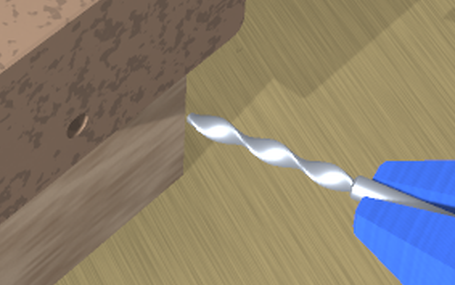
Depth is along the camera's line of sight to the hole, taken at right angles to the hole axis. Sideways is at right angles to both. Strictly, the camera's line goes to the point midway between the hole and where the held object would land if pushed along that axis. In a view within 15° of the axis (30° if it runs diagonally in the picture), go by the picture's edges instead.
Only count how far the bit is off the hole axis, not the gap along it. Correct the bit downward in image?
Yes
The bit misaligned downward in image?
No
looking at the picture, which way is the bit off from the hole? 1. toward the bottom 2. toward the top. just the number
2
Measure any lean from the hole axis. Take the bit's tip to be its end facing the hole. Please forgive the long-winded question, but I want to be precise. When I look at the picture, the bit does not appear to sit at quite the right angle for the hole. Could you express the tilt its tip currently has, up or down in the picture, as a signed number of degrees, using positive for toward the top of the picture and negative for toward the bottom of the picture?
-14°
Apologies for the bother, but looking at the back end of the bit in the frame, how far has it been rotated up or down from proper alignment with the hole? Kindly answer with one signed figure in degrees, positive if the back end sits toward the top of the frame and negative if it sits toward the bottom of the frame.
+14°
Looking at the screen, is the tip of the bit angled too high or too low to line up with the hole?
Too low
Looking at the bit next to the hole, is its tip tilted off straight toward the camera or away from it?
Its tip is tilted off toward the camera.
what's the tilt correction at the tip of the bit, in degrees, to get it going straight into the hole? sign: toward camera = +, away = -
-8°
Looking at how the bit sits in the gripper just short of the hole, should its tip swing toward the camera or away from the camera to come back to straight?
Its tip should swing 8° away from the camera.
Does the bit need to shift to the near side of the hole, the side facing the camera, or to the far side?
near
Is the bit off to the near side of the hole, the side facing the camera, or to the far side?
far
